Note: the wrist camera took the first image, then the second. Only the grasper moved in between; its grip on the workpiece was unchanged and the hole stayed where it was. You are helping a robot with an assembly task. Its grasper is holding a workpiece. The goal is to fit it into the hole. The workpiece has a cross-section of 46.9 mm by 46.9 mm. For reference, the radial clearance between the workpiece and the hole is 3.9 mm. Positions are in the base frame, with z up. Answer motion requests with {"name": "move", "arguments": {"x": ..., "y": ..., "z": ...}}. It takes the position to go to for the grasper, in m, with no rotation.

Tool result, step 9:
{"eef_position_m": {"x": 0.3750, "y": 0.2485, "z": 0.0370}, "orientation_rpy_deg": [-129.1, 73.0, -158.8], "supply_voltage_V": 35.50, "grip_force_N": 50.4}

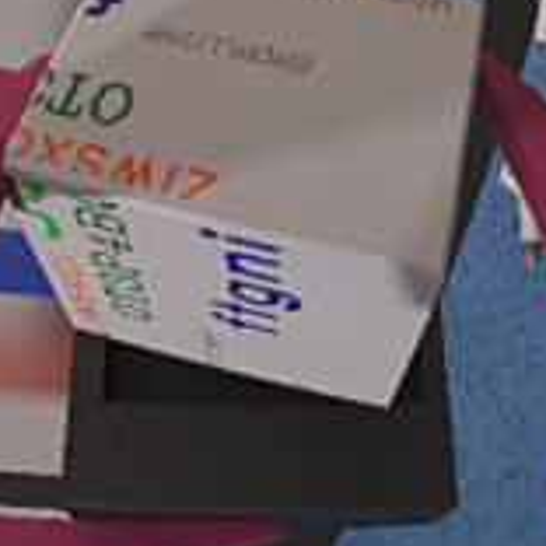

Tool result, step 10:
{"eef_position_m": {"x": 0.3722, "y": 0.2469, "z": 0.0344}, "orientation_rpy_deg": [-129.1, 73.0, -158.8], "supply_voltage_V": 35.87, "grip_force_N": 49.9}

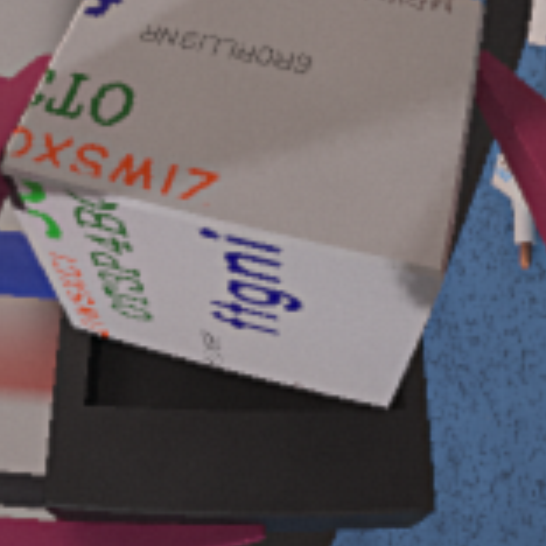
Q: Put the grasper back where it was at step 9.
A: {"name": "move", "arguments": {"x": 0.3750, "y": 0.2485, "z": 0.0370}}
